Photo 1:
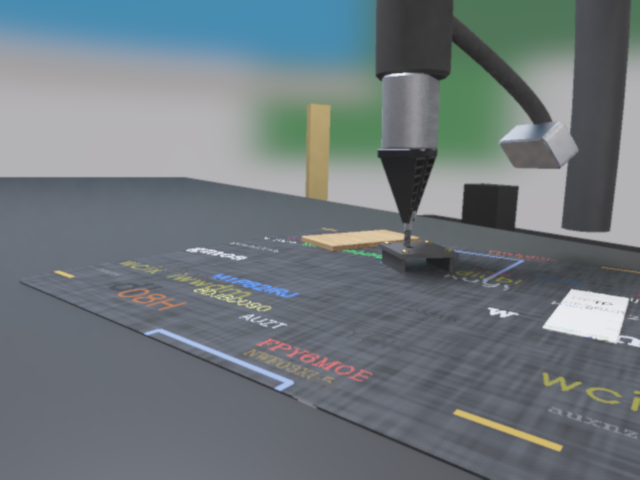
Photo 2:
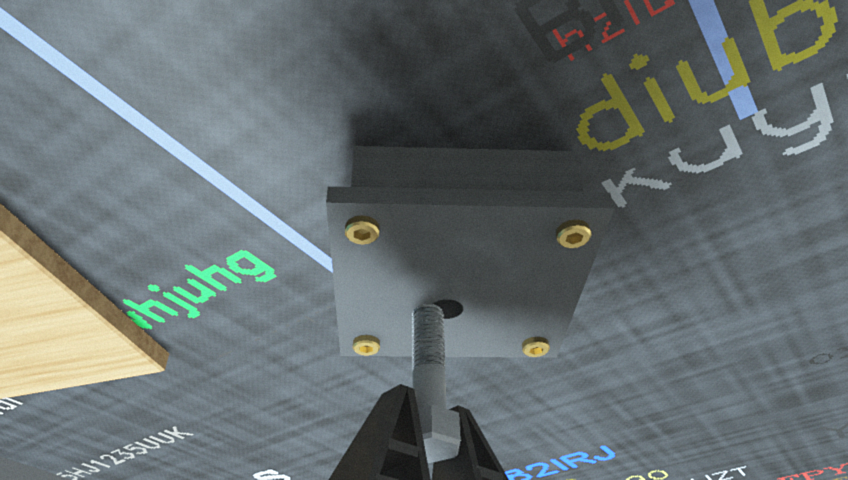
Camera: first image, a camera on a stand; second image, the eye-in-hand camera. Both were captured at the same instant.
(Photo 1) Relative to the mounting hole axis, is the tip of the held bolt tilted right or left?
Left
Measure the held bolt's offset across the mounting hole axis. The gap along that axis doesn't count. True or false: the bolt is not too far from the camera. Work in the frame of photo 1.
False
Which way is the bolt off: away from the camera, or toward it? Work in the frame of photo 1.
away
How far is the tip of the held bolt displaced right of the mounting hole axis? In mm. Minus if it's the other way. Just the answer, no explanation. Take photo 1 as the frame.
-2.2
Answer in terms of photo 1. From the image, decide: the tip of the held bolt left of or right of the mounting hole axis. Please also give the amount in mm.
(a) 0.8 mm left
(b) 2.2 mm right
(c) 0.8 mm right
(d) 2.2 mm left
d
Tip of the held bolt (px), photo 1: (406, 246)
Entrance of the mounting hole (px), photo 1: (409, 247)
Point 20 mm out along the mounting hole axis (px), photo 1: (410, 221)
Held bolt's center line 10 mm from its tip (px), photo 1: (407, 233)
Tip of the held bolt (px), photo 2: (427, 312)
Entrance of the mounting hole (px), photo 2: (446, 309)
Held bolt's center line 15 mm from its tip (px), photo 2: (429, 382)
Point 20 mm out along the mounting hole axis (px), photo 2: (450, 407)
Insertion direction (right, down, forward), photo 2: [-0.02, -0.76, 0.65]
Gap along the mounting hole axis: 0.3 mm
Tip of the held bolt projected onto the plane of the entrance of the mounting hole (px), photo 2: (427, 311)
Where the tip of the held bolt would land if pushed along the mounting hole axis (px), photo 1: (406, 246)
